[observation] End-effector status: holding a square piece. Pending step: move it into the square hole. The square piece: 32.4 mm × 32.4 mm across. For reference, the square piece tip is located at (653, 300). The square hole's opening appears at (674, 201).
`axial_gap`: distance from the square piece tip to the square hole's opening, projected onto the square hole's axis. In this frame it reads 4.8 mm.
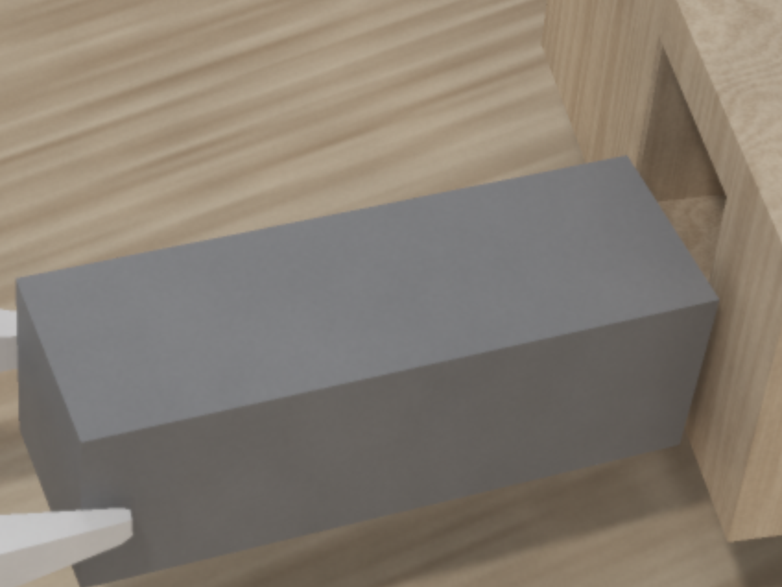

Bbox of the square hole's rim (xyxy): [630, 41, 724, 359]
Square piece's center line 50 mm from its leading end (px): (354, 367)
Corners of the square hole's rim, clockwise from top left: (659, 41), (724, 197), (690, 359), (630, 204)
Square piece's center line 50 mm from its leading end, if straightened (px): (338, 337)
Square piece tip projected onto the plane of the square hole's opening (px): (683, 297)
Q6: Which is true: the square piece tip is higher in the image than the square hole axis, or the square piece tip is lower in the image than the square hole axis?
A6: Lower
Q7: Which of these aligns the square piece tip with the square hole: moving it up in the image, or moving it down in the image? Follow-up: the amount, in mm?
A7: Up, 14.9 mm
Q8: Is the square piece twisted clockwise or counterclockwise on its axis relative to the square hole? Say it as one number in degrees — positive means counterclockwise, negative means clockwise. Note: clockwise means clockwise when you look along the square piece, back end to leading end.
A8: 0
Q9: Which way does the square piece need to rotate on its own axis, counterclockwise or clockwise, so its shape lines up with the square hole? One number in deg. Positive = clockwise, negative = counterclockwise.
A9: 0
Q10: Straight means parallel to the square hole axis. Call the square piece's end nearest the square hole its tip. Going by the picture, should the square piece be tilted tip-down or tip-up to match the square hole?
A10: tip-down
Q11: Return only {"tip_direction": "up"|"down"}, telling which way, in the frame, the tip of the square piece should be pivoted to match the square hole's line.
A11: {"tip_direction": "down"}
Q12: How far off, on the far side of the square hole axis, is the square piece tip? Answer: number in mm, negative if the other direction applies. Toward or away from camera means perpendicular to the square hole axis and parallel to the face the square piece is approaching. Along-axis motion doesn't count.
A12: 1.0
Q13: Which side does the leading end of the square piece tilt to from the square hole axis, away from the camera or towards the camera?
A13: Away
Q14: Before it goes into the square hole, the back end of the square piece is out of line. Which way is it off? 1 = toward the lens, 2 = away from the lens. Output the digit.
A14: 1
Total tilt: 10 degrees
